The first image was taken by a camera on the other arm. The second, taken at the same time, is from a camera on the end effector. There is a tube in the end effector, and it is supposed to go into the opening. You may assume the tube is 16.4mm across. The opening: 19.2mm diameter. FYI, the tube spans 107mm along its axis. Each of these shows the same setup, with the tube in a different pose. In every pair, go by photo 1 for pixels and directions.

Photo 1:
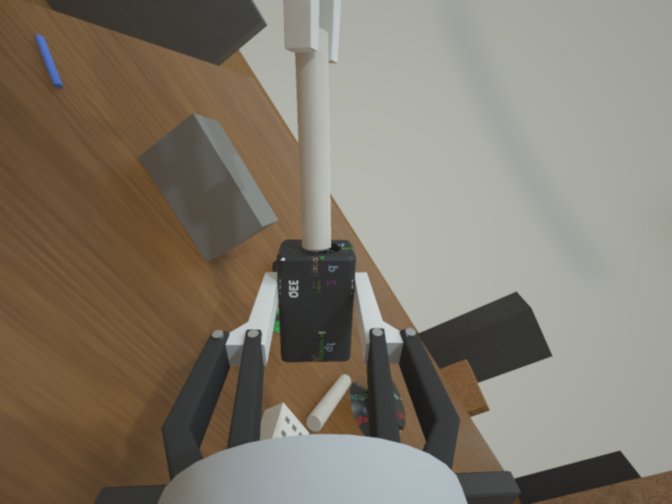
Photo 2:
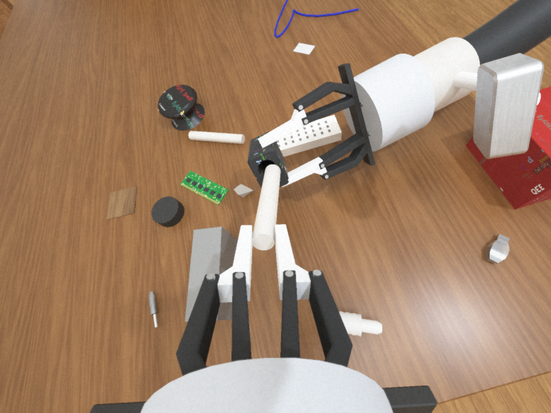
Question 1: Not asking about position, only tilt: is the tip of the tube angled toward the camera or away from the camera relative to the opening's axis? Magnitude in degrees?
8° toward
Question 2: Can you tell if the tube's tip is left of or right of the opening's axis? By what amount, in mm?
4.5 mm left
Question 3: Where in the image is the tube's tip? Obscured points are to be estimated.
(316, 248)
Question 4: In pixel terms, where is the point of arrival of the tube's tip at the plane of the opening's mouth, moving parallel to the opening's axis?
(316, 250)

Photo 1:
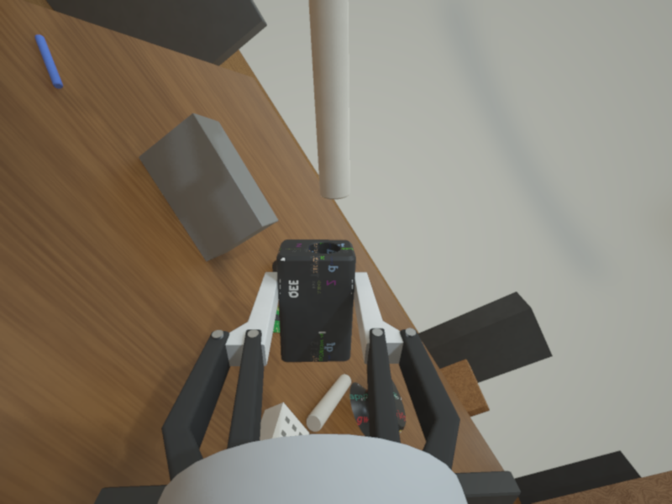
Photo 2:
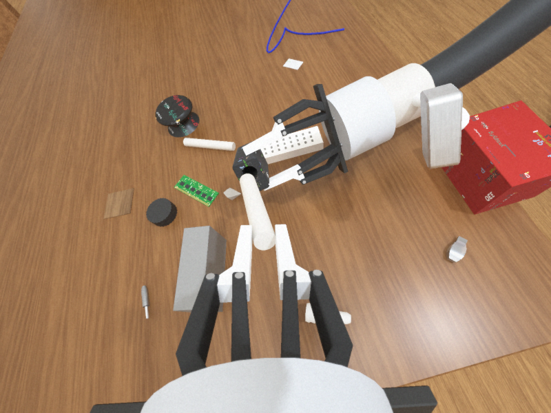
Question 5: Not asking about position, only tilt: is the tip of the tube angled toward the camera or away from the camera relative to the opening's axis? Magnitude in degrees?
9° away
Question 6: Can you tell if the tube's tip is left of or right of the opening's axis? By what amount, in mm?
5.3 mm right
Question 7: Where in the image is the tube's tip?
(334, 194)
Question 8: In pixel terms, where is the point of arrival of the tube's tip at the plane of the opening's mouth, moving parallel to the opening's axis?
(333, 248)

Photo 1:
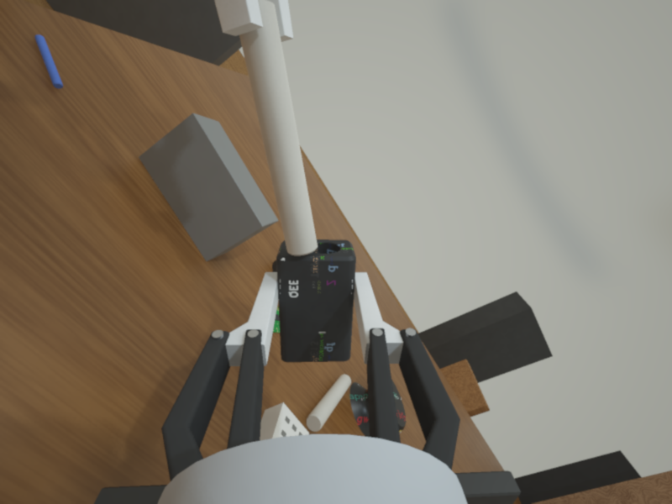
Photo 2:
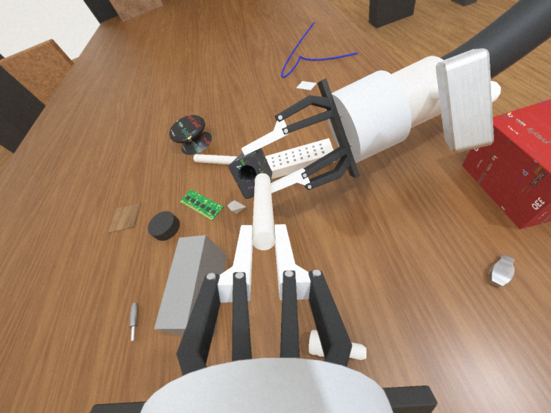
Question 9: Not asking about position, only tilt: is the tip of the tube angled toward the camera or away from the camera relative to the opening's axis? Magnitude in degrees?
1° away
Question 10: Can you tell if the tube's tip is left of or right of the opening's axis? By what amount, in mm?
12.1 mm left
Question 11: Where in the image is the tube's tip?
(302, 250)
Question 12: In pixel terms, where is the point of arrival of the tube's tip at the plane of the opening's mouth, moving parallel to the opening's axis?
(302, 255)
